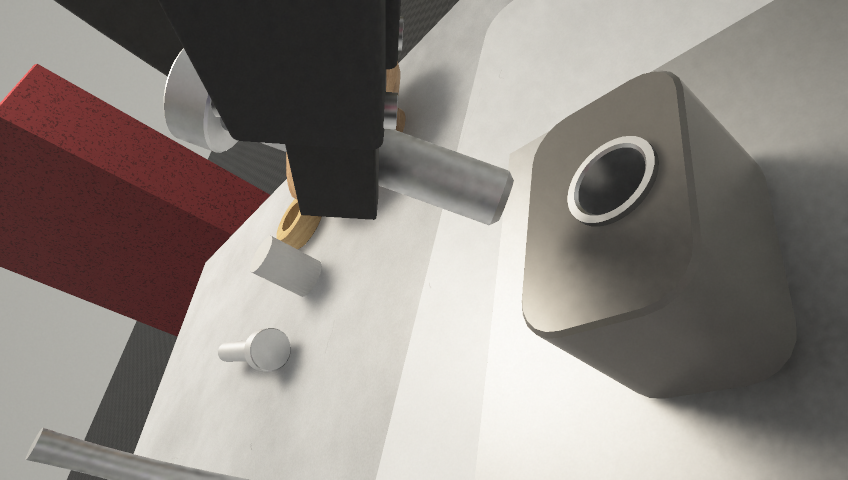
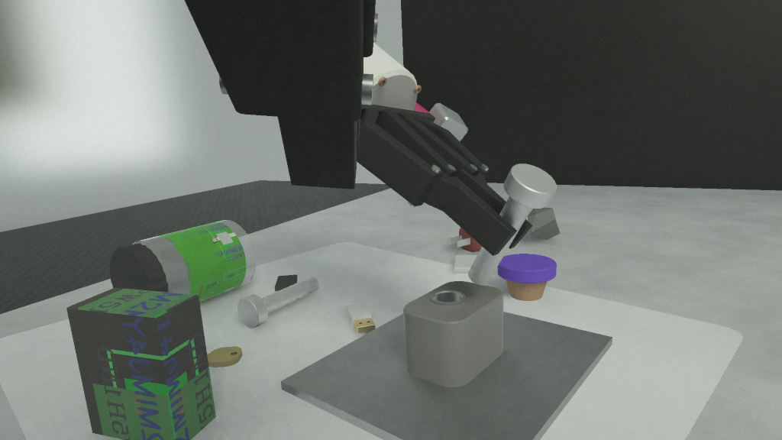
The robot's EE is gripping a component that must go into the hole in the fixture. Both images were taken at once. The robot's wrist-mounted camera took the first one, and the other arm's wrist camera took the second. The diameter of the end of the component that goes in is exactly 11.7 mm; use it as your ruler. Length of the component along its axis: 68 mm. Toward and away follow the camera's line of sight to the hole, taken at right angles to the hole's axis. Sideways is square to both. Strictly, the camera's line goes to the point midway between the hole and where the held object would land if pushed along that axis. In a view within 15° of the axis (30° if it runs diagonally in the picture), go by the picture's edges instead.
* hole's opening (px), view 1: (608, 178)
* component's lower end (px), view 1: (506, 200)
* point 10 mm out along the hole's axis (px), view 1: (576, 151)
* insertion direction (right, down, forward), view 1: [0.75, 0.46, 0.48]
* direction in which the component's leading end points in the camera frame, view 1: [0.94, 0.34, -0.05]
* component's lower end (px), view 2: (477, 278)
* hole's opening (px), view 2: (447, 296)
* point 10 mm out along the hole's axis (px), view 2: (447, 279)
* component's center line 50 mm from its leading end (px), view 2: (517, 208)
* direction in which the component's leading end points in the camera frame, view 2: [-0.27, 0.73, 0.63]
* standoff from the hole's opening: 11.7 mm
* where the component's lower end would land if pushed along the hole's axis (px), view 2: (477, 299)
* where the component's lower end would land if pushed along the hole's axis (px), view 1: (543, 227)
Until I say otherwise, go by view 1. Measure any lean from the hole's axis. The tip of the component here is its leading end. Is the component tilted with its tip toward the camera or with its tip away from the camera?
It's tilted 28° with its tip toward the camera.
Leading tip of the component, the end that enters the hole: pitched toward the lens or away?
Toward the lens
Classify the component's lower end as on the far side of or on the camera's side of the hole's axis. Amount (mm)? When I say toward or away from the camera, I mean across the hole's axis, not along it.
far side, 5.7 mm
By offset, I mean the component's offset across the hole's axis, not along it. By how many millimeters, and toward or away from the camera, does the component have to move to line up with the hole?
5.7 mm toward the camera.
